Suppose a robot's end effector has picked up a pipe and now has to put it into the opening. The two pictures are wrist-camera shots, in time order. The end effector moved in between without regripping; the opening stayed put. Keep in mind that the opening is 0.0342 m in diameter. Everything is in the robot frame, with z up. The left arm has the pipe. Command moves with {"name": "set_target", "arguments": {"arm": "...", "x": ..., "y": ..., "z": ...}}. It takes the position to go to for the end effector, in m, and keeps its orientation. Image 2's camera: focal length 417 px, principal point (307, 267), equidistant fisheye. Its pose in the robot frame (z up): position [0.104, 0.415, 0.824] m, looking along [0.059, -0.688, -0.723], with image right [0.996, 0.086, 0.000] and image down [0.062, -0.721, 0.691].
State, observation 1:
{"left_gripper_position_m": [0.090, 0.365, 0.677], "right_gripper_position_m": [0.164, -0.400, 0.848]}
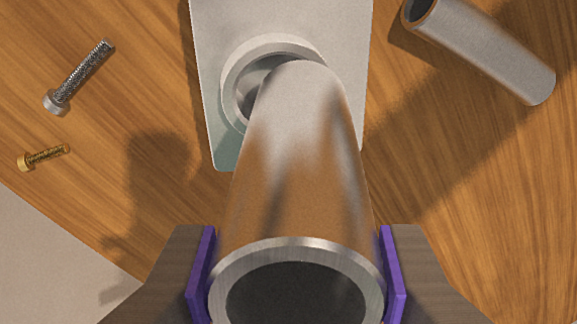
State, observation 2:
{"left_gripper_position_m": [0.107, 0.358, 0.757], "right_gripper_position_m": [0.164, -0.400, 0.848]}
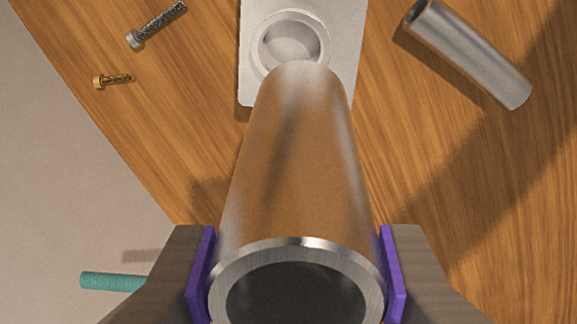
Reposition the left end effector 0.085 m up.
{"name": "set_target", "arguments": {"arm": "left", "x": 0.107, "y": 0.358, "z": 0.842}}
